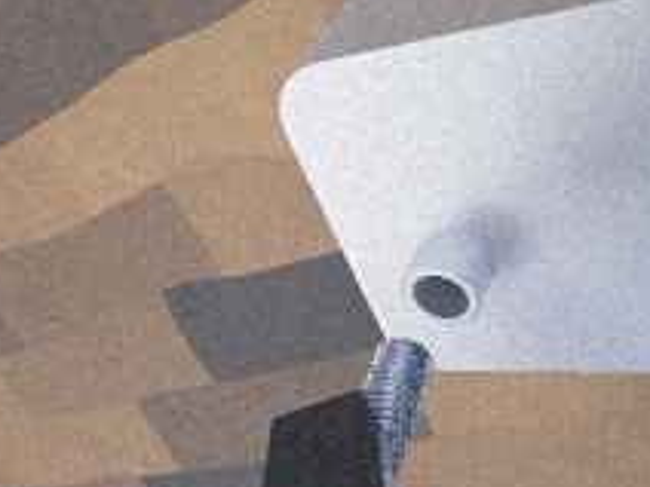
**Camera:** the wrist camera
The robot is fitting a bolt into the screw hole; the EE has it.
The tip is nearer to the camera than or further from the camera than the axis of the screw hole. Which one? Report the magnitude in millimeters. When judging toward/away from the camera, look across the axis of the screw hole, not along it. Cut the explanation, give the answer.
Further, 0.8 mm
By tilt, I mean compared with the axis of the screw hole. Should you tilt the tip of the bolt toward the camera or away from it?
toward
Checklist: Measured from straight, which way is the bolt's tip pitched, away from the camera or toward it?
The tip is pitched 5° away from the camera.
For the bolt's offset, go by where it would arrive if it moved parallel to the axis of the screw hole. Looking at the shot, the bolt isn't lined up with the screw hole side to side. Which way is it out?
Left
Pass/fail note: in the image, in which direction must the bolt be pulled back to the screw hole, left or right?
Right
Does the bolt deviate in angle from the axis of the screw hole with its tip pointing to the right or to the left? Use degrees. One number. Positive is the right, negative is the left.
-2
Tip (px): (406, 356)
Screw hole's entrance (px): (440, 297)
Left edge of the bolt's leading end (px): (380, 345)
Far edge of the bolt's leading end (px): (399, 374)
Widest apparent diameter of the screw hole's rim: 59 px
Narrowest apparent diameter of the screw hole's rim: 40 px
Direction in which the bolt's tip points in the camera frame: [0.35, -0.63, 0.70]
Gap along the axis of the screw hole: 14.5 mm
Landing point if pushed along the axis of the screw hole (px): (433, 298)
